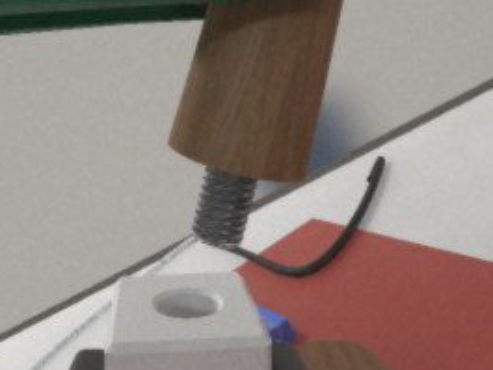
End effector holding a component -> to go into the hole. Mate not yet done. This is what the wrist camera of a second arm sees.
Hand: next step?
Tilt the component's rear end 14.3 deg to the left and 4.6 deg further from the camera, pivoting on its leading end. Shift the component 5.5 mm to the left and 1.5 mm nearer to the camera. Then guide it straight in.
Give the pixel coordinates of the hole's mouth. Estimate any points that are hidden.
(187, 302)
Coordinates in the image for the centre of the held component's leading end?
(215, 236)
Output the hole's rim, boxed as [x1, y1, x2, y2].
[156, 289, 219, 316]
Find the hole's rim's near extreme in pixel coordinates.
(186, 316)
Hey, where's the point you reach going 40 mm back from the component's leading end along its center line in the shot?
(271, 18)
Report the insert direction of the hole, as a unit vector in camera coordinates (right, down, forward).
[0.03, 0.99, 0.13]
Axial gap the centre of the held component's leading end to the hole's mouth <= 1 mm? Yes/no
no
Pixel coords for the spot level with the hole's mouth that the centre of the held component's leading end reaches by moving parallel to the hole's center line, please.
(217, 298)
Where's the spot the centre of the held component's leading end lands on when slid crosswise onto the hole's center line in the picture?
(185, 239)
